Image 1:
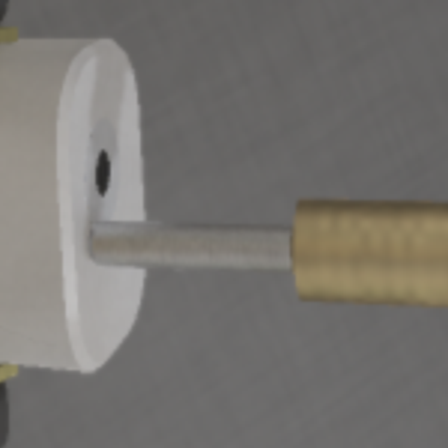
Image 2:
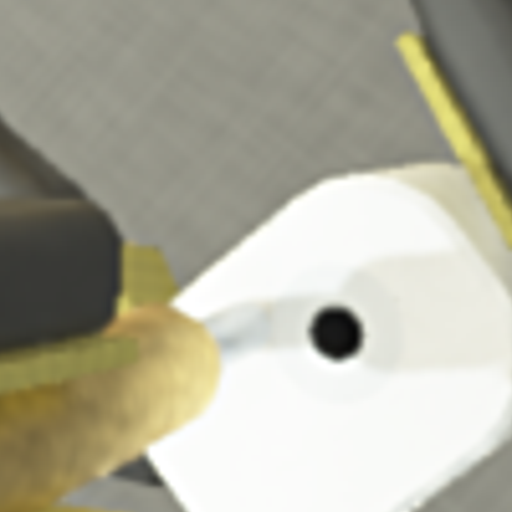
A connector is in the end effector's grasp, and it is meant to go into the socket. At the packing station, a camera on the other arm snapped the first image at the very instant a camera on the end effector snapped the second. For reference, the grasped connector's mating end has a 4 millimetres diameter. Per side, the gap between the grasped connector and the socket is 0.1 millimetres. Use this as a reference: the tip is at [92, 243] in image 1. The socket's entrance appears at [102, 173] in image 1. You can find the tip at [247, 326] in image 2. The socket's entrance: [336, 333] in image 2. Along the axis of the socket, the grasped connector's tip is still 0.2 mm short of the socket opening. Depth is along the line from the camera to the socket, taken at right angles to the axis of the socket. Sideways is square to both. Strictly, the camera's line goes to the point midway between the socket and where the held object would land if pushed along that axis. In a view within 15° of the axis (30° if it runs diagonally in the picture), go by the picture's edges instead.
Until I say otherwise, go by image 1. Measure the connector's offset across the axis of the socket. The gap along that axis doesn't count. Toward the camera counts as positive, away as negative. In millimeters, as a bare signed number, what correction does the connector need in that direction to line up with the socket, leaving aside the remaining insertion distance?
-3
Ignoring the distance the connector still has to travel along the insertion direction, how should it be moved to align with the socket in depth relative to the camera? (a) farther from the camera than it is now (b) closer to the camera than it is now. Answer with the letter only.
a
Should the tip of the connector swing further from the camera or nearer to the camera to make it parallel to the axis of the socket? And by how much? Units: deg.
further, 2°
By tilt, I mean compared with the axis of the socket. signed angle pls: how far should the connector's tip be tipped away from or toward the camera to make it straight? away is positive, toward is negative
+2°
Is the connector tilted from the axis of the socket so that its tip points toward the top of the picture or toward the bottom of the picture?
down
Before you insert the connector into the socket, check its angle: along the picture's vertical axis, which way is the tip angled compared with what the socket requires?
Down
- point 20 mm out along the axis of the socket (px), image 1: [327, 182]
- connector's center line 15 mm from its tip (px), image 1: [264, 248]
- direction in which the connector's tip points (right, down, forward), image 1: [-0.94, 0.04, 0.34]
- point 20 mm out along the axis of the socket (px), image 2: [237, 372]
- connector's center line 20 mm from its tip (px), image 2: [150, 372]
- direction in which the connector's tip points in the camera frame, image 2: [0.34, -0.02, 0.94]
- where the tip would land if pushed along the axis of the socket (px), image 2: [248, 326]
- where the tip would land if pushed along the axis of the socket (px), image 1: [90, 242]
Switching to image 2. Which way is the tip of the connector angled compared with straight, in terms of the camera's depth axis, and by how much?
Away from the camera, 2°
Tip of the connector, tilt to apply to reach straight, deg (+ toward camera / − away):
2°
